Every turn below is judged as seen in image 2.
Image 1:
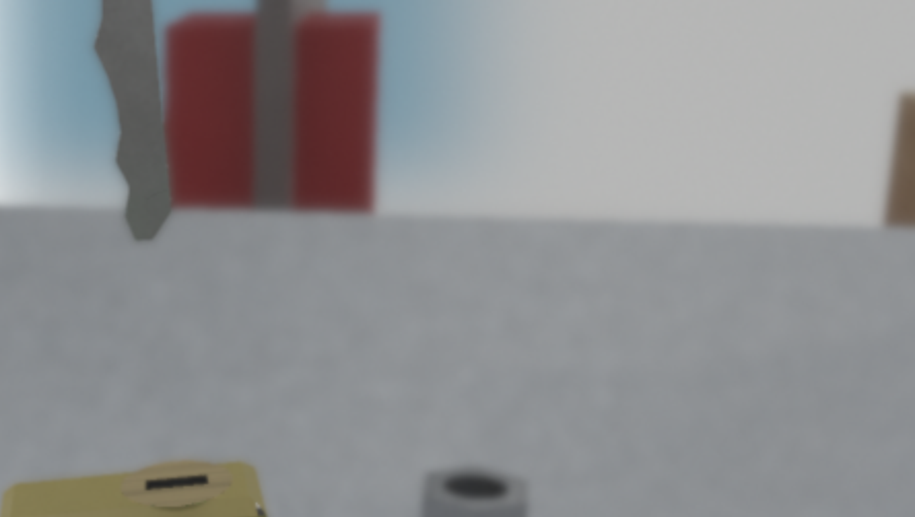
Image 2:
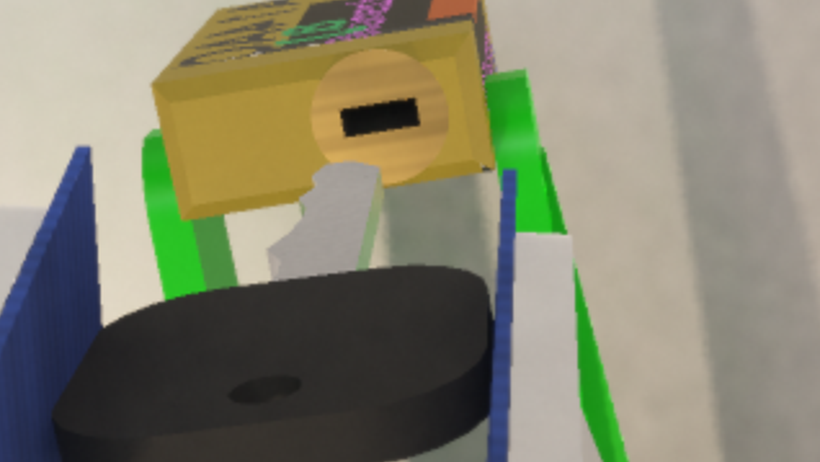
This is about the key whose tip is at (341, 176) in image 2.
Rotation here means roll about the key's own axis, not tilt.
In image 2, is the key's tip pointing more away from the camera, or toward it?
Away

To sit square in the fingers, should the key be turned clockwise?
Yes

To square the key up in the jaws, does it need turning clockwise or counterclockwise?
Clockwise
